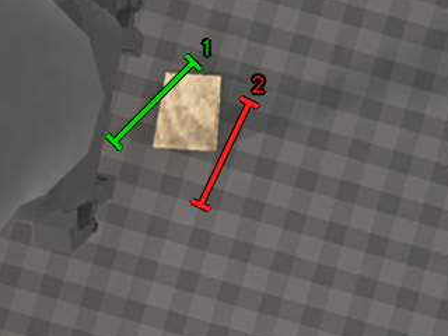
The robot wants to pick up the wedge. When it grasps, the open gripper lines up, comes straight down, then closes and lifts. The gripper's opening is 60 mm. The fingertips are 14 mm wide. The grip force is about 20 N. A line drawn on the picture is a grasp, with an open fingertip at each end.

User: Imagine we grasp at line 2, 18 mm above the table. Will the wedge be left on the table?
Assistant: Yes.
